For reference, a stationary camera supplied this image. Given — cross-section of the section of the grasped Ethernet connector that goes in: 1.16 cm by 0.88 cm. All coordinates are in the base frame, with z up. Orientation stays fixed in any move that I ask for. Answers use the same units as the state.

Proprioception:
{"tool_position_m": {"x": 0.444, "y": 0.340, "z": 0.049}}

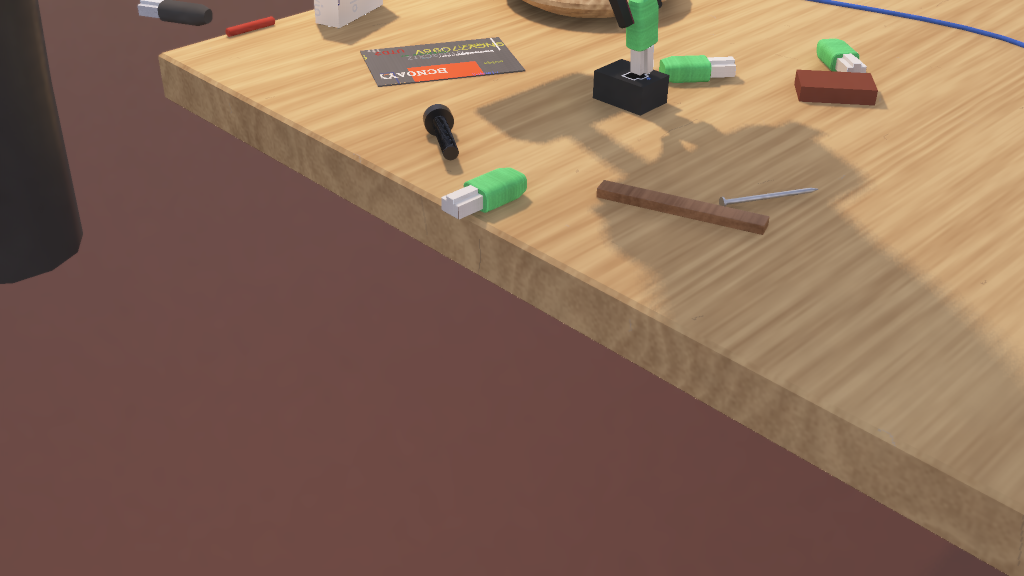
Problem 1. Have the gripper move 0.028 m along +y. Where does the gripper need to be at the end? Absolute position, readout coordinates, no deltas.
{"x": 0.444, "y": 0.368, "z": 0.049}
